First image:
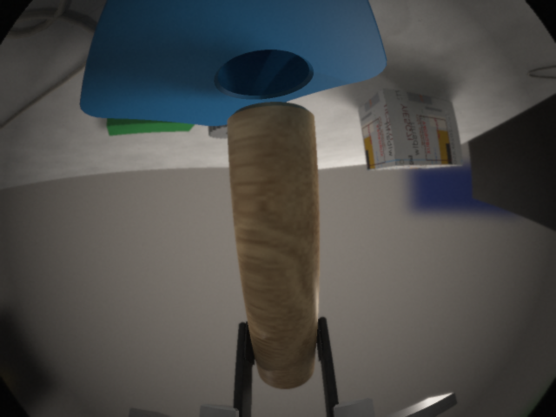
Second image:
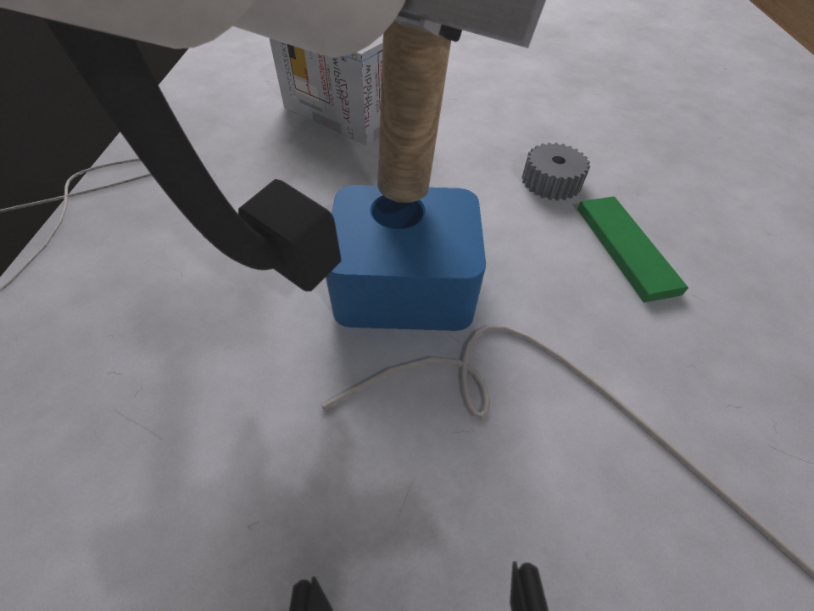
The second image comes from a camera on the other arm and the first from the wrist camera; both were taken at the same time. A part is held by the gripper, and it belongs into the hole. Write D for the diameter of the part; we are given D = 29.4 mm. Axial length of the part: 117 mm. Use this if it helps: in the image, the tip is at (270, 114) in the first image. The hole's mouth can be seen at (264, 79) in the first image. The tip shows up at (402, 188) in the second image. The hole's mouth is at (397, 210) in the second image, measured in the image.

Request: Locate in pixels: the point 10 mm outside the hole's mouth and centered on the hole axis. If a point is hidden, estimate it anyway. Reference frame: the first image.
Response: (266, 105)
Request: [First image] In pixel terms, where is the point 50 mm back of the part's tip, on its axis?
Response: (278, 257)
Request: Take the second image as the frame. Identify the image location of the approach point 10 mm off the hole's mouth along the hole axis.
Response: (397, 196)
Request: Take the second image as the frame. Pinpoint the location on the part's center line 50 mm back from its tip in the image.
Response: (411, 102)
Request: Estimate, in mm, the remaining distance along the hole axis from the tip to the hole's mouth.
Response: 11.2 mm
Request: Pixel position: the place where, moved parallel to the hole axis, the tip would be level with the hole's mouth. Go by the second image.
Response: (402, 204)
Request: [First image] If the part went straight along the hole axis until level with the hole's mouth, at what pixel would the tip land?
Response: (267, 87)
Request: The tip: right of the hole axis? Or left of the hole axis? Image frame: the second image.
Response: Right
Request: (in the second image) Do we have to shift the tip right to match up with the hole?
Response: No
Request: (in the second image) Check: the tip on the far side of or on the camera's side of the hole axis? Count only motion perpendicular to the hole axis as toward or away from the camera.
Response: Far side
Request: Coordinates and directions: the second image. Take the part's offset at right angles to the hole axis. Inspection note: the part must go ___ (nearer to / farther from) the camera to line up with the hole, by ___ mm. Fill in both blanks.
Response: Nearer to, 5.2 mm
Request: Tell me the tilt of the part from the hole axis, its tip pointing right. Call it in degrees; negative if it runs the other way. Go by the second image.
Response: -4.0
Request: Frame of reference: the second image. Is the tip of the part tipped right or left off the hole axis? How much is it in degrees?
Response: Left, 4.0 degrees
